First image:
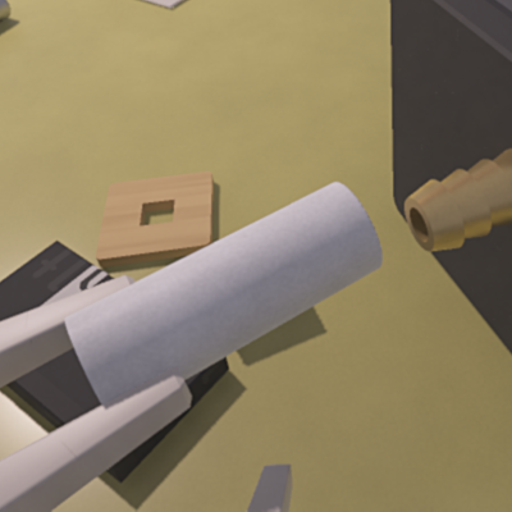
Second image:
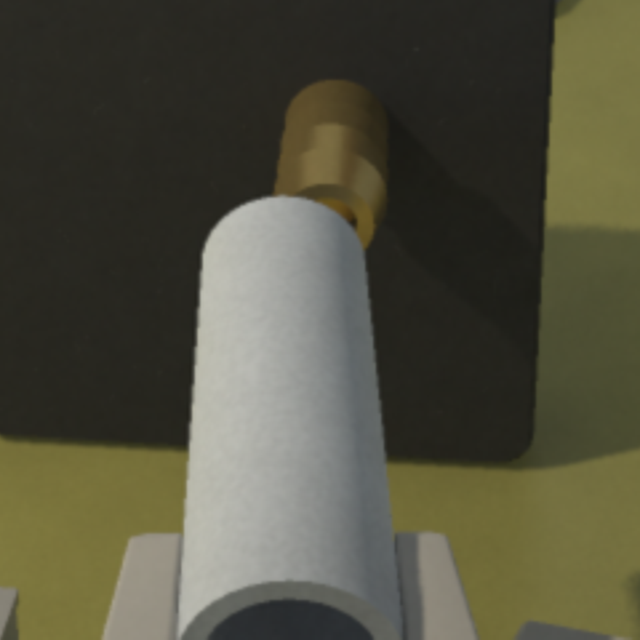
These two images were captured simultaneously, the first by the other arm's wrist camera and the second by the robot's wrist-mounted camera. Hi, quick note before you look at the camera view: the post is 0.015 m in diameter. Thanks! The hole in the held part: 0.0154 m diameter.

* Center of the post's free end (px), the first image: (418, 224)
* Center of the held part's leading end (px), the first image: (356, 224)
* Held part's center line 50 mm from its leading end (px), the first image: (113, 355)
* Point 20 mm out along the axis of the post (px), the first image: (330, 261)
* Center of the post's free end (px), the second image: (328, 224)
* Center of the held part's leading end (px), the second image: (283, 263)
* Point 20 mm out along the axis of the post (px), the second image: (319, 319)
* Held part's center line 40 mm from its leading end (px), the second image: (288, 531)
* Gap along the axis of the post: 11.7 mm
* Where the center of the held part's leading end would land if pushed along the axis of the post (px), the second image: (290, 211)
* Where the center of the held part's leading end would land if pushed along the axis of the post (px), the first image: (407, 204)
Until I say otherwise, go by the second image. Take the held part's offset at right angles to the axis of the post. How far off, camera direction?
1.2 mm too close to the camera.
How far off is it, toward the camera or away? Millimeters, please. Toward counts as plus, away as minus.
+1.2 mm
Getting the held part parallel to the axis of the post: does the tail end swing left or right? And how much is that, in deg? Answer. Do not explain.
Left, 5.3°
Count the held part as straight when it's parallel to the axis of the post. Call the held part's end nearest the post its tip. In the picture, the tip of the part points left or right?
left
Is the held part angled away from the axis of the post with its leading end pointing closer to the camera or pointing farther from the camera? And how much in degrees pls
Closer, 2.7°
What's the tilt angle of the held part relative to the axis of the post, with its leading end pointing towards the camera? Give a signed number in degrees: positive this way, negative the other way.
2.7
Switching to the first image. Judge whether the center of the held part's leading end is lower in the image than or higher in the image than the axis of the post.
Higher
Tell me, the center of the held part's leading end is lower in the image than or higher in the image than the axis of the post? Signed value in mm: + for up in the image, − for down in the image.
4.7
